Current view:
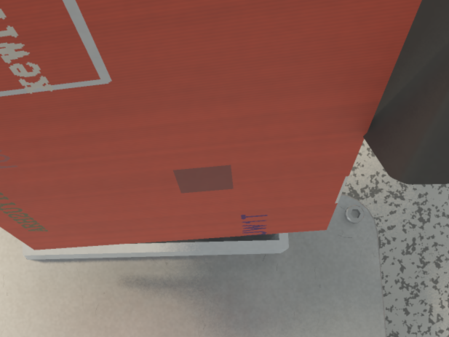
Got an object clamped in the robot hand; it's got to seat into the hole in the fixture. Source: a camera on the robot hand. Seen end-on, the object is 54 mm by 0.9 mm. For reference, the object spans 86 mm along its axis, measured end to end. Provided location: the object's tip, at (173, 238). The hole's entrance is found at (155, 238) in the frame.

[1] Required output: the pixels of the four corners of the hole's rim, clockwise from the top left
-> (33, 237), (276, 231), (277, 240), (33, 246)
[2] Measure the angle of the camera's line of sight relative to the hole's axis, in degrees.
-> 12°
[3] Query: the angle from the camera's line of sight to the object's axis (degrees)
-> 16°
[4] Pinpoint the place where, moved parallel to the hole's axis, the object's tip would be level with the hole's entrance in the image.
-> (165, 259)
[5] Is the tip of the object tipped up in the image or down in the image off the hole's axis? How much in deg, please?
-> Down, 3°
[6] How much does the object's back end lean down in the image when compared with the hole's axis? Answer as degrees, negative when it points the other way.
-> -3
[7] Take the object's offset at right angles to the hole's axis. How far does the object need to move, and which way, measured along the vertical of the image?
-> 5 mm toward the top
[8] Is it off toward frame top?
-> No
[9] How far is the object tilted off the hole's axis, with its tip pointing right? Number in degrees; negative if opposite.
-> 12
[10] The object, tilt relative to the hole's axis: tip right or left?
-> Right
